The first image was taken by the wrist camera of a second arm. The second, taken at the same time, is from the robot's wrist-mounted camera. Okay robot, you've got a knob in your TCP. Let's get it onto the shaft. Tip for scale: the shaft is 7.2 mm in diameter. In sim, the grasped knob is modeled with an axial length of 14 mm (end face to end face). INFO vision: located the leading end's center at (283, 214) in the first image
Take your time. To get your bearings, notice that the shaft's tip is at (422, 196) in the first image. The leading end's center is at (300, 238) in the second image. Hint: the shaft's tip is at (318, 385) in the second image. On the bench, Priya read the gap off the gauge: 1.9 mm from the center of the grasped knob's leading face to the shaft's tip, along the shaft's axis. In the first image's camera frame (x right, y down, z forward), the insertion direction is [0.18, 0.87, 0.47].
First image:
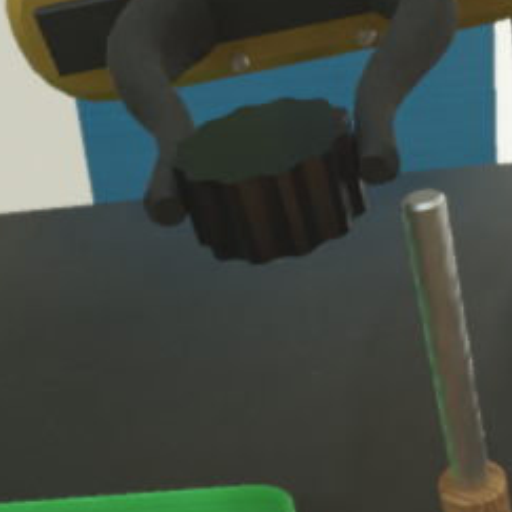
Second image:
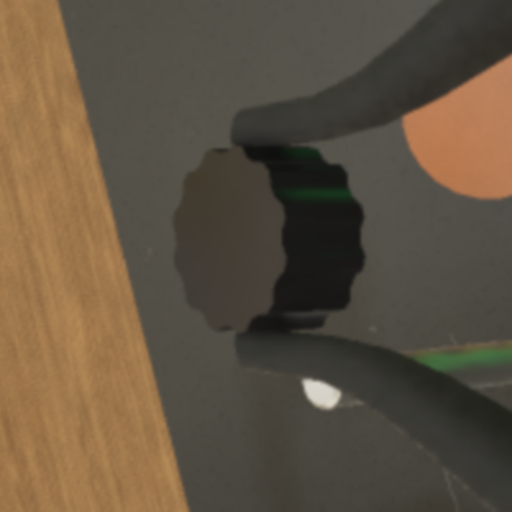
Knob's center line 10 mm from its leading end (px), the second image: (244, 239)
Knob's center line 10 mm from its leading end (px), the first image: (266, 157)
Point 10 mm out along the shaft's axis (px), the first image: (411, 137)
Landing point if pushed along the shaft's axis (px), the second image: (309, 237)
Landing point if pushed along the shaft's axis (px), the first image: (286, 225)
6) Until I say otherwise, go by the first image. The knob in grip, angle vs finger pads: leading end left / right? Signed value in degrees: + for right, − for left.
0
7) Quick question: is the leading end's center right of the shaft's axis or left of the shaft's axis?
Left
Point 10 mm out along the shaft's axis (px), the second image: (269, 390)
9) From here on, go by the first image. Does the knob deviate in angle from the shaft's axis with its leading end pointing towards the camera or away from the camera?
Away
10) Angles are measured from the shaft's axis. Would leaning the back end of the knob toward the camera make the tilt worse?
Yes
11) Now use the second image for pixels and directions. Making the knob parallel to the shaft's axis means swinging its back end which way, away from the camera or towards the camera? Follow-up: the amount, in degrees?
Towards, 7 degrees
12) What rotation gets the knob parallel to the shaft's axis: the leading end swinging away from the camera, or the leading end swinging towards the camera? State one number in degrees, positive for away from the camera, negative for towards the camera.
7
